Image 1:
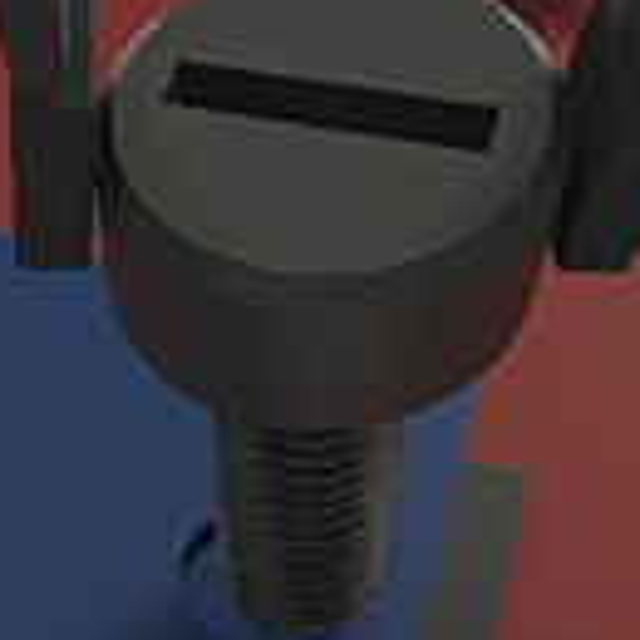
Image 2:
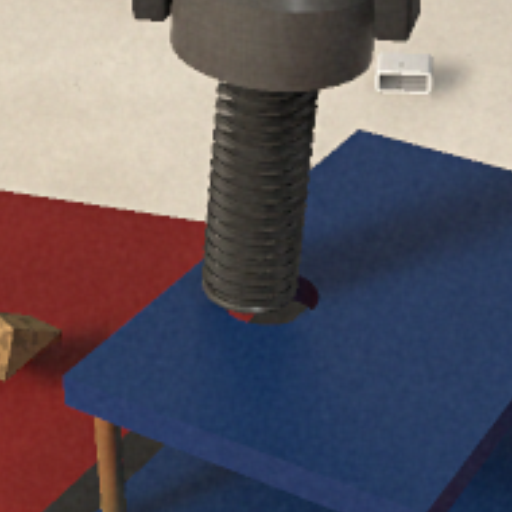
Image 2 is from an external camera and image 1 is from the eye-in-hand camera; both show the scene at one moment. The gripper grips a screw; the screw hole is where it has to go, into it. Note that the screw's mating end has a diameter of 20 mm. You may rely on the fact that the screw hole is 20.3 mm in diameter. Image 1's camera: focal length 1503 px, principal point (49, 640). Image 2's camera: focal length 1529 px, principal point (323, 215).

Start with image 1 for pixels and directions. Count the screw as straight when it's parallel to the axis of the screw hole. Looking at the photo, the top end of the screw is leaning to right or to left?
left
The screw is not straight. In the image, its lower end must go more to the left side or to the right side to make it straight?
left
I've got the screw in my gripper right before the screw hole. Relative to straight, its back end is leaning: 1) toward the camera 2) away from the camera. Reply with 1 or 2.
1
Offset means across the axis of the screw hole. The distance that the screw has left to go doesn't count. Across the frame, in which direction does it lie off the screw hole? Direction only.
right
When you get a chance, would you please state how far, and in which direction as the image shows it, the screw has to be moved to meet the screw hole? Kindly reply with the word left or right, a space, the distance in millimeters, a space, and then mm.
left 4.0 mm
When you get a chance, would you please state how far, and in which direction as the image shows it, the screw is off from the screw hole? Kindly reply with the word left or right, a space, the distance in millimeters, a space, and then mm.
right 4.0 mm
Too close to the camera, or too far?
Too far.
